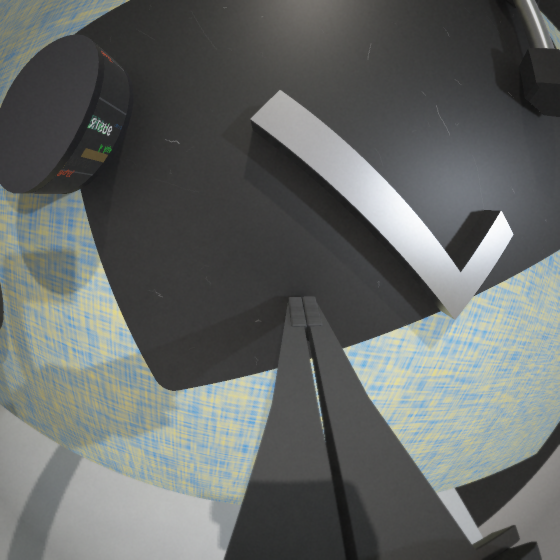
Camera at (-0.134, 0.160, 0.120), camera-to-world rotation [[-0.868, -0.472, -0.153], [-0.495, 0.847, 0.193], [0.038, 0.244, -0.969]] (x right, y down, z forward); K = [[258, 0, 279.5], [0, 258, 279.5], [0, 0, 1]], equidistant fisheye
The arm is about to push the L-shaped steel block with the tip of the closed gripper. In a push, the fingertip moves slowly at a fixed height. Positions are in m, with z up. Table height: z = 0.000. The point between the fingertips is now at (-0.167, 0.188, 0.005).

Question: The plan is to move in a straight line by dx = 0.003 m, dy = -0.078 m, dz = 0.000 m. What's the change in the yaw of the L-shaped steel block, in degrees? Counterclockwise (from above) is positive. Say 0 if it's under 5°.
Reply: -25

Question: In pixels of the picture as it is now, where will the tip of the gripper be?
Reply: (379, 161)

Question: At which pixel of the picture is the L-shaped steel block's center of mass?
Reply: (413, 223)

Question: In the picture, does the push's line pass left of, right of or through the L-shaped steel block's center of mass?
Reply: Left of it
